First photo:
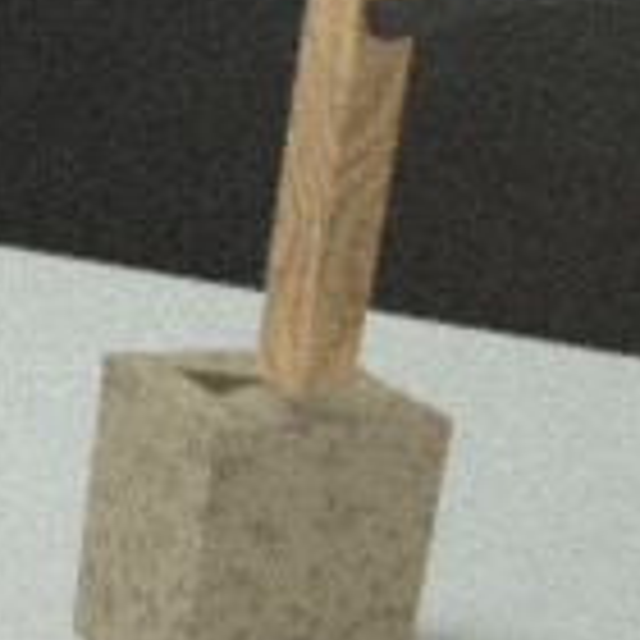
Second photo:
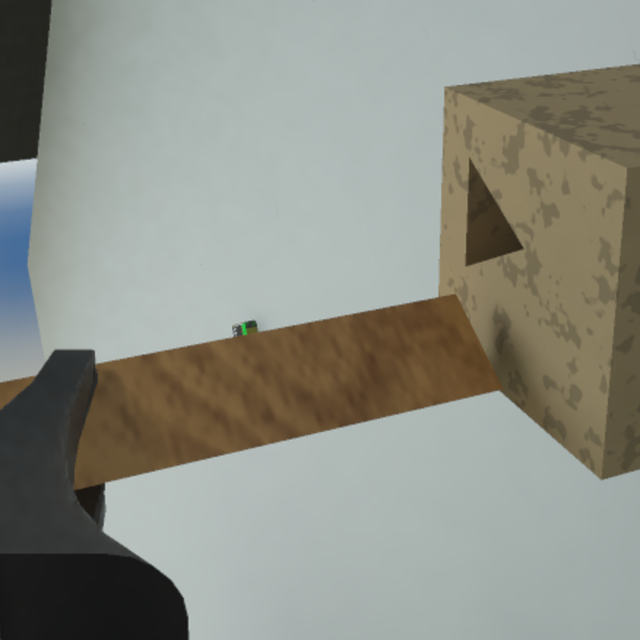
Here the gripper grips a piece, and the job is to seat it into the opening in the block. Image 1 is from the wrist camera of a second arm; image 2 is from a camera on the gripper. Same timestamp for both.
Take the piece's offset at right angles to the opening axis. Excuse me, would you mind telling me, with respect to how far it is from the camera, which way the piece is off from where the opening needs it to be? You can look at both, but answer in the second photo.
Too far from the camera

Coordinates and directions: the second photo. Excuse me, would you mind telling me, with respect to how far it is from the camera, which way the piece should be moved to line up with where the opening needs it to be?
Nearer the camera

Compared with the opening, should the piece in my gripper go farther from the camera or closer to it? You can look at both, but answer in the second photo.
It should go closer to the camera.

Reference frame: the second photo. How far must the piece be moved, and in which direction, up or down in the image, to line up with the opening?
15 mm up

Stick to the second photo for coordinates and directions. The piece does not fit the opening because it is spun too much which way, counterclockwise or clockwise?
clockwise

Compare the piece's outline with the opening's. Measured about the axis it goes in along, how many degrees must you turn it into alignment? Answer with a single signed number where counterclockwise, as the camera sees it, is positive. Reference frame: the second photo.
+2 degrees
